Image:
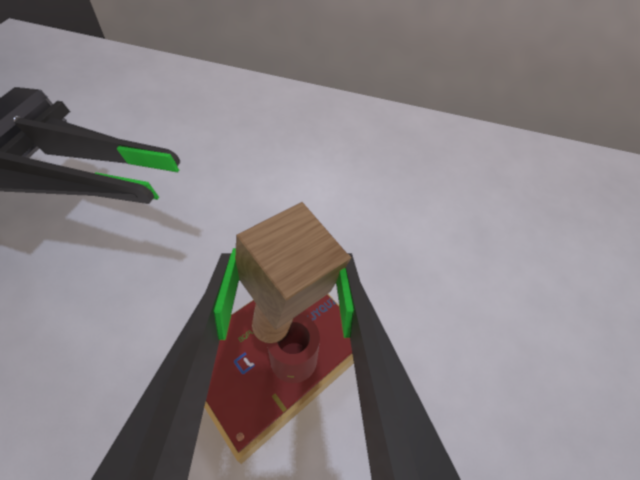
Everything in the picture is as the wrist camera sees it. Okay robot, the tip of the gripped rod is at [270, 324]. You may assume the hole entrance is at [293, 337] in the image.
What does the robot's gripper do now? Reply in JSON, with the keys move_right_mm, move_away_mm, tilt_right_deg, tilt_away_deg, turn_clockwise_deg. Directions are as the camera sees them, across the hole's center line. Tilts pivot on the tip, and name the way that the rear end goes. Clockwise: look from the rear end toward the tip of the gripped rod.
{"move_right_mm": 11.9, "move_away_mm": 0.2, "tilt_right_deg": -9, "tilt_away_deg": 6, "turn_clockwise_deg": 0}
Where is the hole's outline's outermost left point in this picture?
[276, 339]
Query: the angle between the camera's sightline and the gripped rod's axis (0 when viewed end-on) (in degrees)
19°
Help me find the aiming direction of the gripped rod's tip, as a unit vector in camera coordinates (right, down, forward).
[-0.22, 0.52, 0.82]
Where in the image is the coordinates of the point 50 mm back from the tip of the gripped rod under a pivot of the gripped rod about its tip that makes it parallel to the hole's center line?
[263, 275]
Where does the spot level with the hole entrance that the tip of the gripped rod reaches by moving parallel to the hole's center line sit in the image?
[272, 340]
